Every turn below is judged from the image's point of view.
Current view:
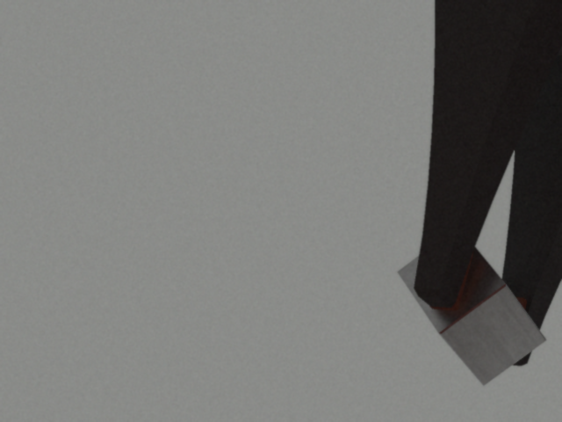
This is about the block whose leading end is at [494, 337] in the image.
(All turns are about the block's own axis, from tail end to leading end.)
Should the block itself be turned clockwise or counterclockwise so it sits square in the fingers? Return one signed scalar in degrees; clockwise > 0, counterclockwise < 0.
-7
